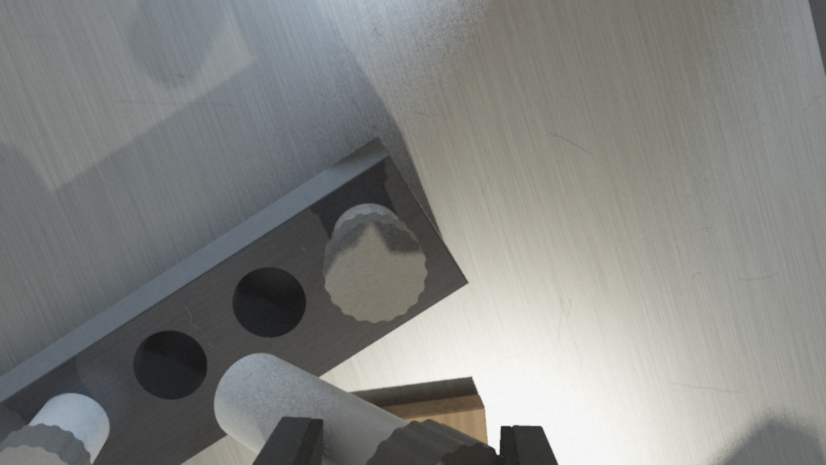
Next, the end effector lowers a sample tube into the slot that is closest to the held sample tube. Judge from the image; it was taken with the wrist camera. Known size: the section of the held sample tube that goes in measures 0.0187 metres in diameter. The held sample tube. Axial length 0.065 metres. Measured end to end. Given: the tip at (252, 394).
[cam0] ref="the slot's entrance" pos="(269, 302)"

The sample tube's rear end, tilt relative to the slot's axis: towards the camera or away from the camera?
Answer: Towards
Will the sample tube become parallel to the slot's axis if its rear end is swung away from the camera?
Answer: Yes
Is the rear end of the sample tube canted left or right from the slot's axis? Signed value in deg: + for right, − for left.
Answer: 33
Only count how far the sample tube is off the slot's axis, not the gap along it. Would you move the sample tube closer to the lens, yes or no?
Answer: Yes
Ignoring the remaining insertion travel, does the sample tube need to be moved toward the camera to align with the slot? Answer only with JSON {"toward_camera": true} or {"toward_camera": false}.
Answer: {"toward_camera": true}
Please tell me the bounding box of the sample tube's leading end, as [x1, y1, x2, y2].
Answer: [216, 356, 286, 433]
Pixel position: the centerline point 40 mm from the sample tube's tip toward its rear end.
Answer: (364, 459)
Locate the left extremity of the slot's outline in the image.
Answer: (233, 294)
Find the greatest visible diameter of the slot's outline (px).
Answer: 74 px
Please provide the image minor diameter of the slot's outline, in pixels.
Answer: 70 px
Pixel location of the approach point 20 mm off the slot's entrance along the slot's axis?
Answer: (263, 325)
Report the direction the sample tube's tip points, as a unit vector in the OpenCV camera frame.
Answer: [-0.63, -0.15, 0.76]
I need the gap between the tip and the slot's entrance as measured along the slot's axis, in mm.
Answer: 49.0 mm
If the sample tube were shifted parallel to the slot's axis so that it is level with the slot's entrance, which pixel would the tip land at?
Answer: (268, 325)
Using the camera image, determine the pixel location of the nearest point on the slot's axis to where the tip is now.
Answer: (253, 366)
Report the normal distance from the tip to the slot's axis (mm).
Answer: 6.4 mm
